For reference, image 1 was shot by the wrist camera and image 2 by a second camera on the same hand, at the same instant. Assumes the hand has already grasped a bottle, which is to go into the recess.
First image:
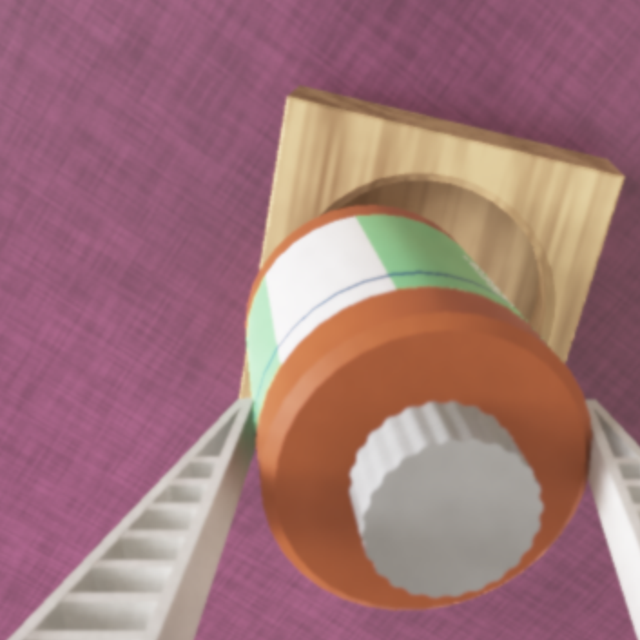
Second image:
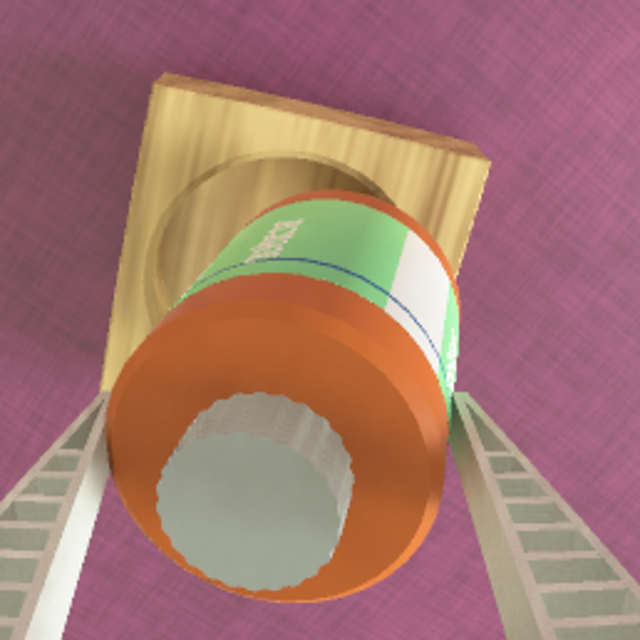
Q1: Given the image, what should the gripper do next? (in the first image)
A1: Swing the bottle's rear end 12° to the left, pivoting on its leading end. Move the bottle 12.0 mm to the right. Then slide it straight in.
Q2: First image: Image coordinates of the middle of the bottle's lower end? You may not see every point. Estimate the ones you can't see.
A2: (367, 321)
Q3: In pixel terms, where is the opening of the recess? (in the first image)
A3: (420, 308)
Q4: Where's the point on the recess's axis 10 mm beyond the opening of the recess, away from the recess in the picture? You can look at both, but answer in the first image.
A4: (420, 323)
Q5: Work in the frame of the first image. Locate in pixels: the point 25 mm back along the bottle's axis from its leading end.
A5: (386, 364)
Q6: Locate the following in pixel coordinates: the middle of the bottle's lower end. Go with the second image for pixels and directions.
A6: (337, 307)
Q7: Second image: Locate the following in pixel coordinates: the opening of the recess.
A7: (282, 287)
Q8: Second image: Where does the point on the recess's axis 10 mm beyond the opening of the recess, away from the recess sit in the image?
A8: (282, 303)
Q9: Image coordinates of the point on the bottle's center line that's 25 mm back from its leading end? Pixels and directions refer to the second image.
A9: (317, 352)
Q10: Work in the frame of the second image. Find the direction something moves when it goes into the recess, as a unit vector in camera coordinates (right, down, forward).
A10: [-0.01, -0.43, 0.90]
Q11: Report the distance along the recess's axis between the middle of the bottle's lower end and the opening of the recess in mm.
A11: 10.3 mm
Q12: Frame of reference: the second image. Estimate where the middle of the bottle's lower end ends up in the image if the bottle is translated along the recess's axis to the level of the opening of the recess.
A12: (335, 290)
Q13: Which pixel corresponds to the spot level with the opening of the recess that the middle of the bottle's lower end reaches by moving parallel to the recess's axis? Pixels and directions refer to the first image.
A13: (369, 305)
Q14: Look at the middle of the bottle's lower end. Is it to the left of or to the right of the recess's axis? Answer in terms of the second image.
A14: right
